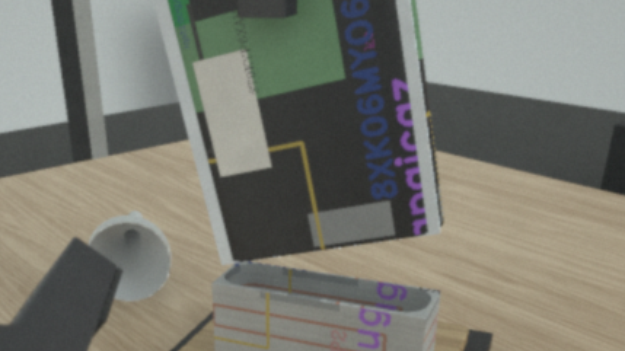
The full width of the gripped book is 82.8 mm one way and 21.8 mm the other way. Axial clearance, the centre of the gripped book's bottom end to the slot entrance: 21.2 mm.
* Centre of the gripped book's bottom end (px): (330, 241)
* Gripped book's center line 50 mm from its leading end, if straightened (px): (336, 103)
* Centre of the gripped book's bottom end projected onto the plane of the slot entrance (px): (329, 292)
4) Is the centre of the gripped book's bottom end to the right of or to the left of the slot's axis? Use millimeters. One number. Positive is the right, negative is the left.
2.2
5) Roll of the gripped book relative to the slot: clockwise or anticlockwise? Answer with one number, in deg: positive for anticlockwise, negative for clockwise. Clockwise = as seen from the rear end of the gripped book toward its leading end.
9
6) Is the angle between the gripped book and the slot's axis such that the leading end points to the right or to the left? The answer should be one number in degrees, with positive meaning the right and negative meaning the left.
13
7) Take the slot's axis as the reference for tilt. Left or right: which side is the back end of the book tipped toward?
Left
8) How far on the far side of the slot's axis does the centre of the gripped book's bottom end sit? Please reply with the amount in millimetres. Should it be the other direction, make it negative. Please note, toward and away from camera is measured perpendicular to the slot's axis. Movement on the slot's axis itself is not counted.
-6.1
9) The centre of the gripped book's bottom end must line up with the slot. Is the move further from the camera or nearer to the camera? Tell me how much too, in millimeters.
Further, 6.1 mm
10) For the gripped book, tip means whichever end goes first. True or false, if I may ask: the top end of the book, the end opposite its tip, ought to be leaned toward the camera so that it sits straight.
True
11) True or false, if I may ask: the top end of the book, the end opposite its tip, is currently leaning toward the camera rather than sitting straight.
False
